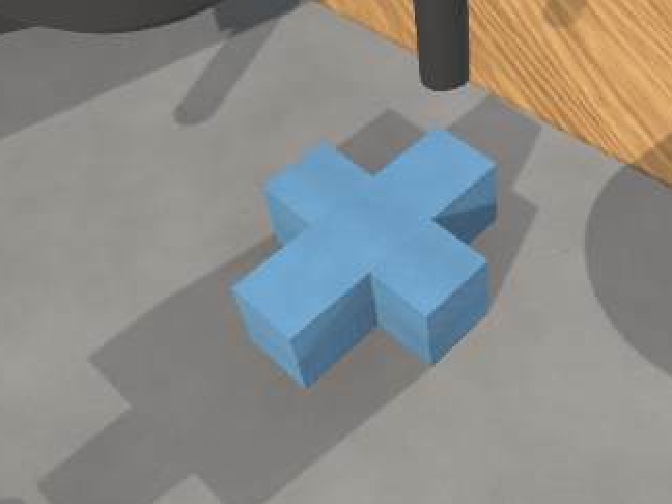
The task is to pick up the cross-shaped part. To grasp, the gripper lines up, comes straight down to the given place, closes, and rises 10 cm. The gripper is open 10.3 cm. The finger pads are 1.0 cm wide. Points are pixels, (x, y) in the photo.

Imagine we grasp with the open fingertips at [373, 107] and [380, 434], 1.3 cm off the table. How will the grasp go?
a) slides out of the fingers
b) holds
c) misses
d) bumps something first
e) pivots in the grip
b
